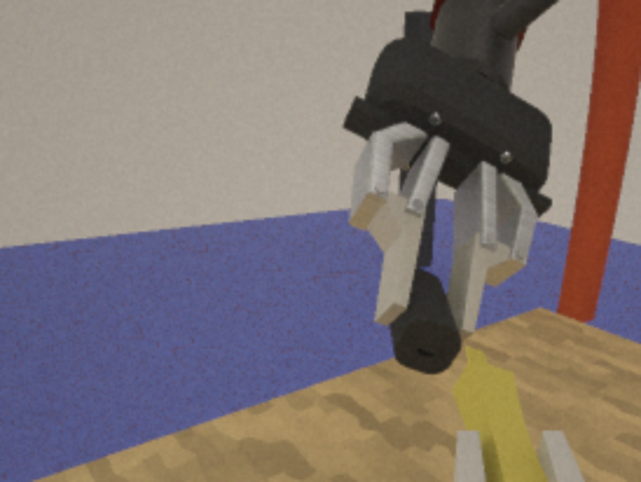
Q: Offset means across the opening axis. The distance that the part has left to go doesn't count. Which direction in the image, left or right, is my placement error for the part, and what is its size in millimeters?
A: Right, 16 mm
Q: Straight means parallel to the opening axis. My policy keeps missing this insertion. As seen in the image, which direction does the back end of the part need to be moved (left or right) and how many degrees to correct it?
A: Right, 3 degrees
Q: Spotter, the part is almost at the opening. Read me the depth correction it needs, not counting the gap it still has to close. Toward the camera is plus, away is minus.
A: -3 mm
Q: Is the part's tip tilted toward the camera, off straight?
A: No.
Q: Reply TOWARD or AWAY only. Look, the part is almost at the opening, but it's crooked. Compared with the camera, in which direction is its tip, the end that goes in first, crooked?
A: AWAY
